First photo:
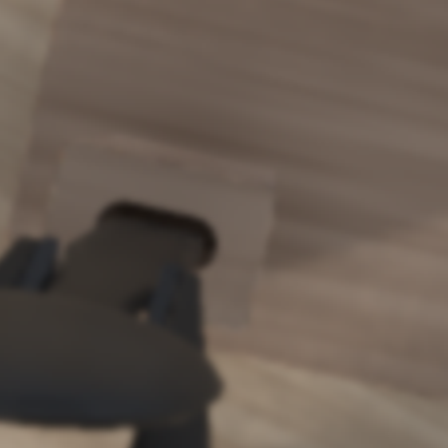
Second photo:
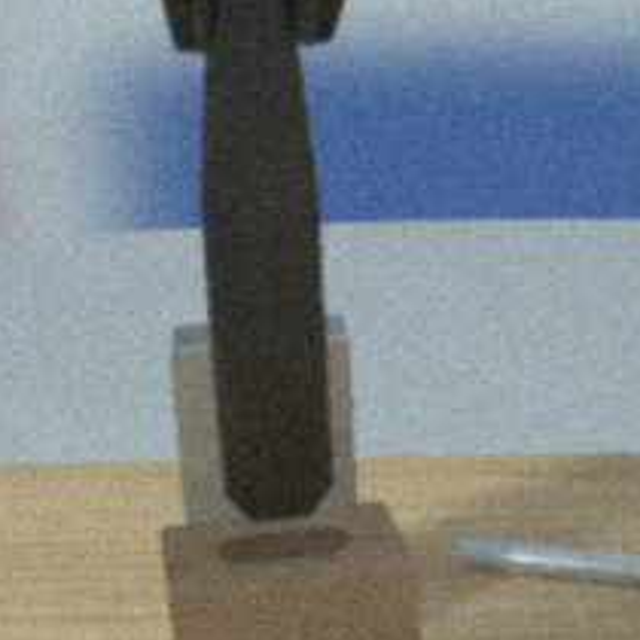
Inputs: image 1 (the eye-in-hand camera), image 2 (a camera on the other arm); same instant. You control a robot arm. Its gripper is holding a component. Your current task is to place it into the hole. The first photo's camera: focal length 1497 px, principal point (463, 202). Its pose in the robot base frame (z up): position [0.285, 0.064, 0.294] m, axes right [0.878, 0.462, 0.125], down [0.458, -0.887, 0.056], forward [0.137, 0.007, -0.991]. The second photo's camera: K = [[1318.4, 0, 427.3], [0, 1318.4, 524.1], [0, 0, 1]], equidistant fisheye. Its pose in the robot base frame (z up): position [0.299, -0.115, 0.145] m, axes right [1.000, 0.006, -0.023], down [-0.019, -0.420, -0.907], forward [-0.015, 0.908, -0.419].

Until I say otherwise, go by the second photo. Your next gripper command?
It's lined up and straight, so guide it straight in.
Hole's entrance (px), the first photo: (156, 237)
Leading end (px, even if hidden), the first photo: (153, 239)
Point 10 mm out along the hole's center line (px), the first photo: (150, 242)
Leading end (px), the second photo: (281, 515)
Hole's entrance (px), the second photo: (283, 545)
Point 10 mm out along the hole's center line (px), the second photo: (278, 475)
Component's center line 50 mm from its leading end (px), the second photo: (256, 128)
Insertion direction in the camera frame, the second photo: [0.02, 0.91, 0.42]
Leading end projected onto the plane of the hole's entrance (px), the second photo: (283, 545)
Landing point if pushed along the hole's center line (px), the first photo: (156, 237)
